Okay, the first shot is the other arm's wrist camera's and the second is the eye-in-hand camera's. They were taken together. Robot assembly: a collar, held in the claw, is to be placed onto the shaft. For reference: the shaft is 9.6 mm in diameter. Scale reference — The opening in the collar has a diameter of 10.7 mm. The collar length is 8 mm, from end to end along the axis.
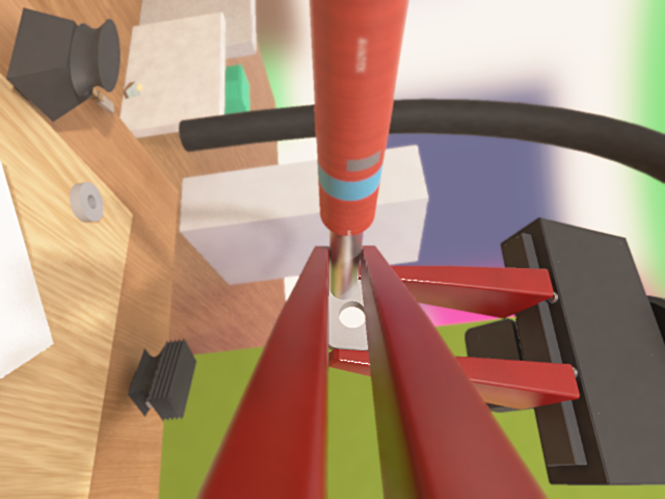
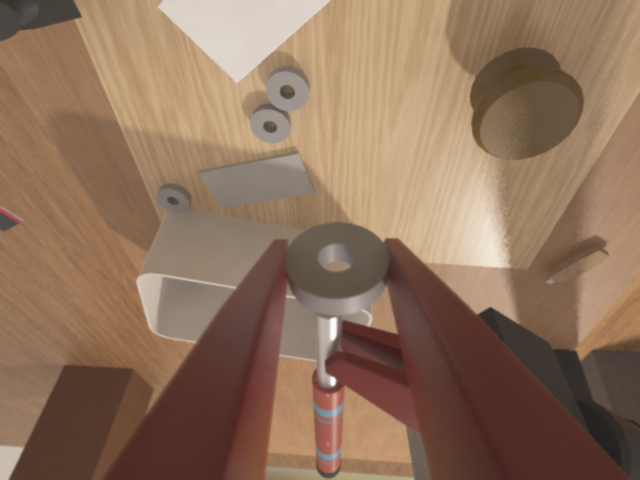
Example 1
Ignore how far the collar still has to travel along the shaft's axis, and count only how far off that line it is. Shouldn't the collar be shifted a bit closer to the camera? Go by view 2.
No
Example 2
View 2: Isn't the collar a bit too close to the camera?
Yes
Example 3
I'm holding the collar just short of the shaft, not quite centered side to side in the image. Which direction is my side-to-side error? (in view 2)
Rightward.
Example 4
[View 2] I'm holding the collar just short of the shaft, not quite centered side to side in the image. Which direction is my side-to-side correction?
Leftward.
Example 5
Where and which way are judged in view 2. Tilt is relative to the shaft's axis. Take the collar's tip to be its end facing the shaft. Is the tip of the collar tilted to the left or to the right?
The tip is tilted to the right.
